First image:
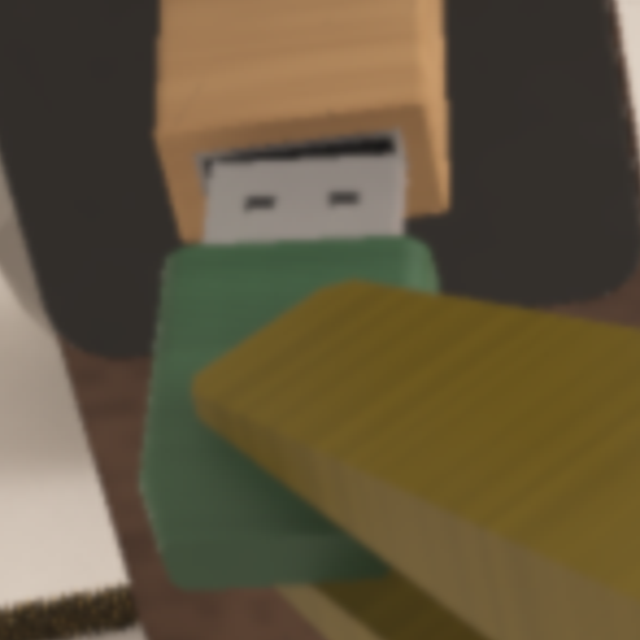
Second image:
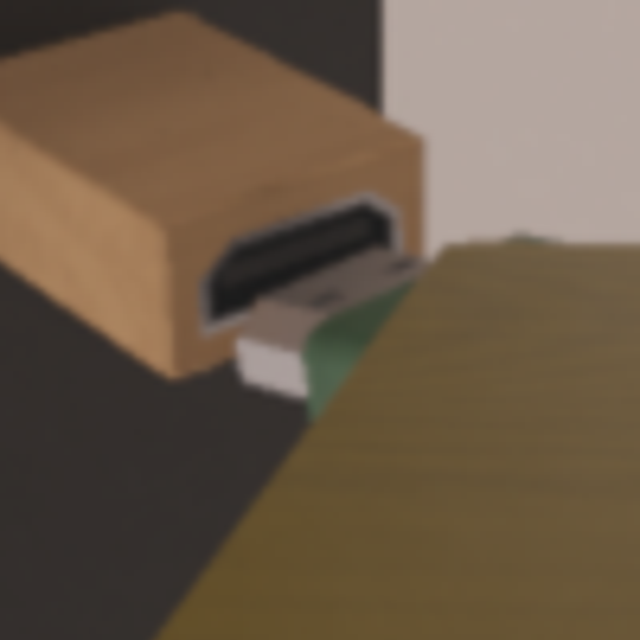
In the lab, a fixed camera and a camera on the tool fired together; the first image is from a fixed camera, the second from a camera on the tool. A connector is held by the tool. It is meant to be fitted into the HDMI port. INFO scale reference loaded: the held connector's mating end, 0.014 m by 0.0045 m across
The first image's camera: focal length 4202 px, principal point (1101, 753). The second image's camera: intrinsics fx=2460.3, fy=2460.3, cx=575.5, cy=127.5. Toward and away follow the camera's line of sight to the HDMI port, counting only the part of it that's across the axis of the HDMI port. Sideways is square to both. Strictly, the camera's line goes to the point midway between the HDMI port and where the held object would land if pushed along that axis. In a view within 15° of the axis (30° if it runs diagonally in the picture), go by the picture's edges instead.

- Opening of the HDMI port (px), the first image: (303, 173)
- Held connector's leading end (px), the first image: (311, 177)
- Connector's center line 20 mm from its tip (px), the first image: (292, 385)
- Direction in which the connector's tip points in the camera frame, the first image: [-0.03, -0.83, 0.56]
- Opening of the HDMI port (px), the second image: (303, 256)
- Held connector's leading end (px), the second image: (321, 305)
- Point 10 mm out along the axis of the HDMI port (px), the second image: (401, 316)
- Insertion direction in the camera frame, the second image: [-0.66, -0.32, 0.68]
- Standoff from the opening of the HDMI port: 3.2 mm
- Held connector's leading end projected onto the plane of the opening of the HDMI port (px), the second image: (291, 286)
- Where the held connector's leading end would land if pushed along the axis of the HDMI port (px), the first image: (312, 152)
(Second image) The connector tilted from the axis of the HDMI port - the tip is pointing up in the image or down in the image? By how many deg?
12° down
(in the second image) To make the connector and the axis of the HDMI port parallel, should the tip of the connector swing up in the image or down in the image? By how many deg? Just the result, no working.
12° up
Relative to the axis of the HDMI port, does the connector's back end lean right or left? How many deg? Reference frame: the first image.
4° left
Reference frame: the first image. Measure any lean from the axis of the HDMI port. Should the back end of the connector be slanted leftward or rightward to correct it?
It should be slanted rightward.
